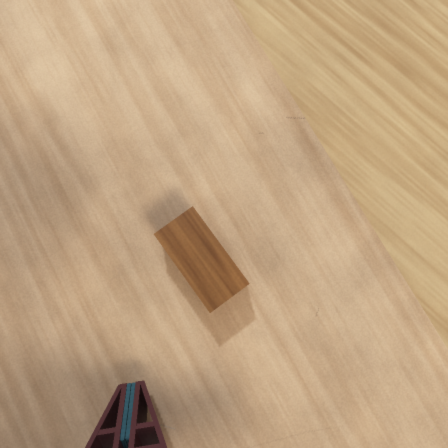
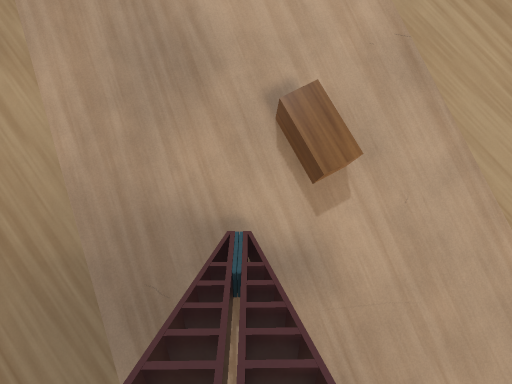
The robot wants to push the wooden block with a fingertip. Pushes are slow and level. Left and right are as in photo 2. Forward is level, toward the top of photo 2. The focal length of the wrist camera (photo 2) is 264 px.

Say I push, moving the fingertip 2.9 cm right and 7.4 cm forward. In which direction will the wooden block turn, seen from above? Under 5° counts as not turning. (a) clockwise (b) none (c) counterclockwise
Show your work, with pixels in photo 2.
The push goes from (239, 243) to (296, 99).
In photo 2, it goes mostly up.
The center of mass is at (315, 134).
The push's line passes left of the center of mass.
Pushing up, left of the center of mass, turns it clockwise.
Answer: a

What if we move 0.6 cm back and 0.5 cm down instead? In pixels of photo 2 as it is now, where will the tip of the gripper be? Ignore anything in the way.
(239, 254)

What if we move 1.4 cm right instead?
(268, 243)

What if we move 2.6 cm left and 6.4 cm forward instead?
(190, 117)

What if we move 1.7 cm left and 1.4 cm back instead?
(202, 274)
